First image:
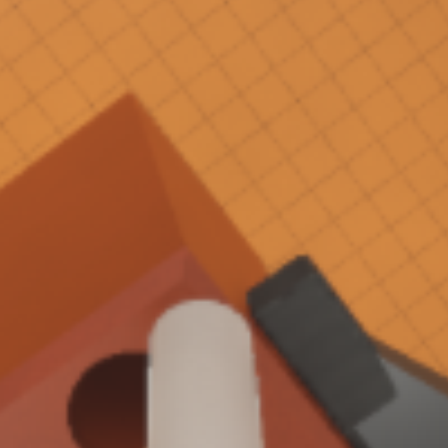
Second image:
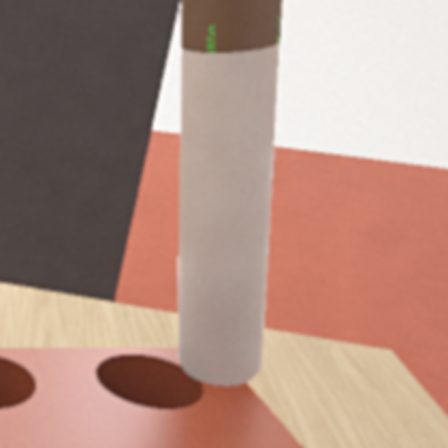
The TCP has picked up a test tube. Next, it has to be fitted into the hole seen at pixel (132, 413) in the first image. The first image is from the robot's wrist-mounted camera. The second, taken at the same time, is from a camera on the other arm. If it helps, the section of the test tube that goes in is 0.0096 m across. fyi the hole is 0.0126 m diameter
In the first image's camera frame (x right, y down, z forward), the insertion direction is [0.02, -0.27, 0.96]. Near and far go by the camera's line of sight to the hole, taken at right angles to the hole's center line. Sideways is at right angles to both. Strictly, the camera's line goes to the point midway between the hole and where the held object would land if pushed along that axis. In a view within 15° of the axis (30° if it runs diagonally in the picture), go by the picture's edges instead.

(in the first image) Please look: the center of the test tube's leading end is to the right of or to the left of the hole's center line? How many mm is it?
right, 8 mm
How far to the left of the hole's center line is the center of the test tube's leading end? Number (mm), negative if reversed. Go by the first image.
-8
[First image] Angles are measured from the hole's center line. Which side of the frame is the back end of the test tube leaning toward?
Left
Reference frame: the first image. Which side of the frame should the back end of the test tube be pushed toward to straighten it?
Right
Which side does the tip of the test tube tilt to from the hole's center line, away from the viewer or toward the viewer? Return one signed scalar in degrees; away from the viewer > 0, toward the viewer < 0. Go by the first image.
-5
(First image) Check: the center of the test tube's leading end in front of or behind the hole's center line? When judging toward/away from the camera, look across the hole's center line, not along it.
in front
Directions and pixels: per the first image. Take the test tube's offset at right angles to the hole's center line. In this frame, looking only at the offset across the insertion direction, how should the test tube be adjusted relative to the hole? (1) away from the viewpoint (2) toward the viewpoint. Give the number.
1
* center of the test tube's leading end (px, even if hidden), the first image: (200, 342)
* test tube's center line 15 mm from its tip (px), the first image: (203, 419)
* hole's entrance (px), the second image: (148, 379)
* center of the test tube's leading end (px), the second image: (218, 365)
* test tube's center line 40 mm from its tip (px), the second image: (229, 47)
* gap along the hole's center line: 1 mm
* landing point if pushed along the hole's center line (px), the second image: (217, 370)
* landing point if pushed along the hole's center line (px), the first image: (200, 339)
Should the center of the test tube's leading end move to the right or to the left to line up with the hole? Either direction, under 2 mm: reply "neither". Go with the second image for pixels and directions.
left
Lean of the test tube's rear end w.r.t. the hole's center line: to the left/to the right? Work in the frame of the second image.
left
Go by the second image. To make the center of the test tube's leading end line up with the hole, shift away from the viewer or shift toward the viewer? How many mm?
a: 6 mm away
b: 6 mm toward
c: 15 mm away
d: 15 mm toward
b
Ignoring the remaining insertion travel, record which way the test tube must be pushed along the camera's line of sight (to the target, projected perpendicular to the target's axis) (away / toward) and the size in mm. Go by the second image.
Toward, 6 mm
